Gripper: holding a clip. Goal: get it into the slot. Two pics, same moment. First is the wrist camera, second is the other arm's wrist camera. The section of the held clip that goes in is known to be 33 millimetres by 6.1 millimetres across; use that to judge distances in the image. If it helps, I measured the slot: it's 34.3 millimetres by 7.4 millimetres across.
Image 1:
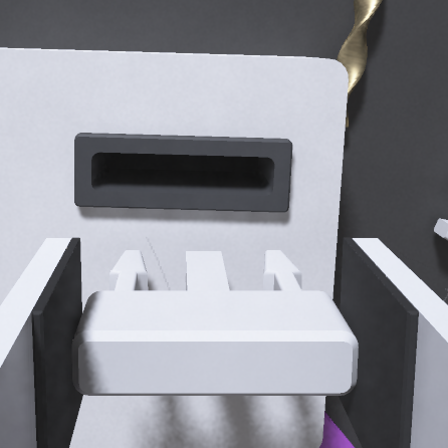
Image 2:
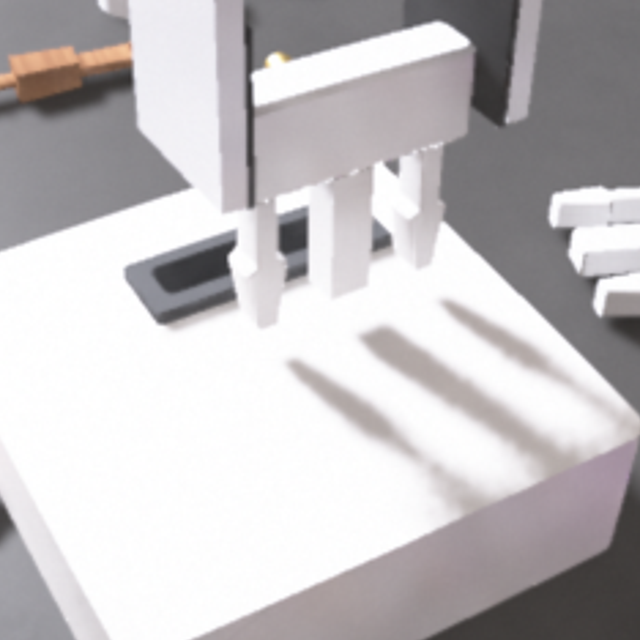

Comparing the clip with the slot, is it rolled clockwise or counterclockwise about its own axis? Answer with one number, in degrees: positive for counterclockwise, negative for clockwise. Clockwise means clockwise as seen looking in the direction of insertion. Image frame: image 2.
2

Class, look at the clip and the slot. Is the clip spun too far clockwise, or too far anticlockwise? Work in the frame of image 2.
anticlockwise

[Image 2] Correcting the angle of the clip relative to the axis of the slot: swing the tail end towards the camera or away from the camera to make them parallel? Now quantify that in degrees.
0°

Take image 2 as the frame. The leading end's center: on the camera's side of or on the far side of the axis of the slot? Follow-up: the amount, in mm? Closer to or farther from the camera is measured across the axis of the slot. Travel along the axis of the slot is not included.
camera's side, 12.6 mm

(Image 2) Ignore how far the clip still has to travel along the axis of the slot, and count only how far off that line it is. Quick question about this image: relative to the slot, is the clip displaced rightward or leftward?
It's displaced rightward.

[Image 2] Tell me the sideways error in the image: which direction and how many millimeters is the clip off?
Right, 11.9 mm
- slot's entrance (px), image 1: [182, 174]
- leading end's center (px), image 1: [203, 265]
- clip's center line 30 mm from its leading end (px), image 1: [212, 340]
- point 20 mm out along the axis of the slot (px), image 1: [183, 200]
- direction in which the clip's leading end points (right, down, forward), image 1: [0.00, -0.15, 0.99]
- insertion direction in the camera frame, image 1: [0.00, -0.15, 0.99]
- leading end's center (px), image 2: [338, 285]
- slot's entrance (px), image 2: [259, 247]
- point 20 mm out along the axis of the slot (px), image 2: [257, 139]
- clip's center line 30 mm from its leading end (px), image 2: [344, 110]
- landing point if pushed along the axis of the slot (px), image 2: [338, 300]
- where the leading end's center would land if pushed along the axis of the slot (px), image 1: [202, 260]

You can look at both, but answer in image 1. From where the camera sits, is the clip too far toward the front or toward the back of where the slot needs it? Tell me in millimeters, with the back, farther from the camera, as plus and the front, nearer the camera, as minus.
+17.2 mm

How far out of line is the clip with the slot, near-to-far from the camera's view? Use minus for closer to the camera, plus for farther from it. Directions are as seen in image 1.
+17.2 mm
